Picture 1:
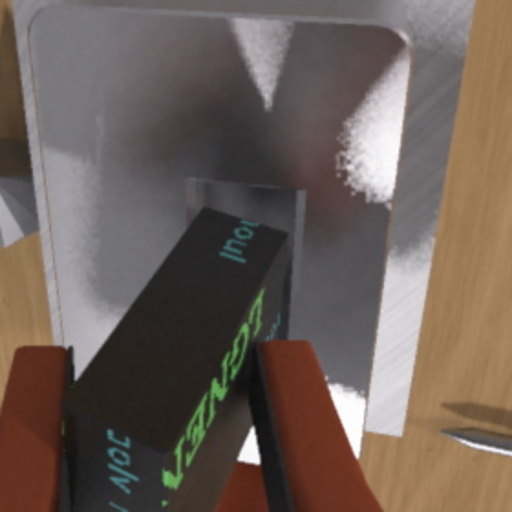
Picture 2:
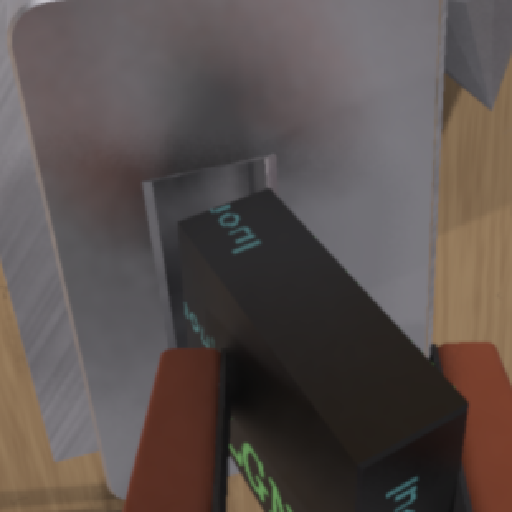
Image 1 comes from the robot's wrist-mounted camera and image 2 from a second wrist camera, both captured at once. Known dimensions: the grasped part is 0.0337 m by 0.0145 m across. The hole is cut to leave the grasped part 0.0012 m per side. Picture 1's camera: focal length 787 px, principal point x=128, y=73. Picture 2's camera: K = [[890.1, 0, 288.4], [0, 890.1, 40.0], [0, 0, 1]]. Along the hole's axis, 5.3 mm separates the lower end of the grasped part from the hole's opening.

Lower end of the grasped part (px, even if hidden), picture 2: x=227, y=292
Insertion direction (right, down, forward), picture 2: [-0.27, -0.45, 0.85]
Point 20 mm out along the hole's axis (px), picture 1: x=229, y=362
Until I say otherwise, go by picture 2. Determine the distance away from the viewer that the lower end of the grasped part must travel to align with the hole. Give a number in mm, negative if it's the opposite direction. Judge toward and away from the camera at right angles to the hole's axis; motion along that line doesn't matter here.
+0.2
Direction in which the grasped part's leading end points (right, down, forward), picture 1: [0.47, -0.41, 0.78]
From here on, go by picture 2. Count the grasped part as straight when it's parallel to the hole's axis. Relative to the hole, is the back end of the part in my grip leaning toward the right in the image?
Yes
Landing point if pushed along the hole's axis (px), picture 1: x=243, y=275
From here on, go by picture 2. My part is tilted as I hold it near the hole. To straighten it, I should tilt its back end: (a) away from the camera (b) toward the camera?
b
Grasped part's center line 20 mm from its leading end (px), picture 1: x=191, y=381
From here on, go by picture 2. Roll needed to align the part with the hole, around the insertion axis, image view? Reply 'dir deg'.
ccw 2
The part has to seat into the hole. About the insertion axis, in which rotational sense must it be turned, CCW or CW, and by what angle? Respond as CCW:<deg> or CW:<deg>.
CCW:2
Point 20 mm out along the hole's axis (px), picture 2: x=251, y=368
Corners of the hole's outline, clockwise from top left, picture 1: x=194, y=185, x=297, y=195, x=286, y=355, x=195, y=342
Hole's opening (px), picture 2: x=221, y=268
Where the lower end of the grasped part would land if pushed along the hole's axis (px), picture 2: x=220, y=268
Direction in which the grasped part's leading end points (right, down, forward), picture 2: [-0.51, -0.41, 0.76]
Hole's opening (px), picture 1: x=242, y=274
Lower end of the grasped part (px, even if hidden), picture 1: x=240, y=297
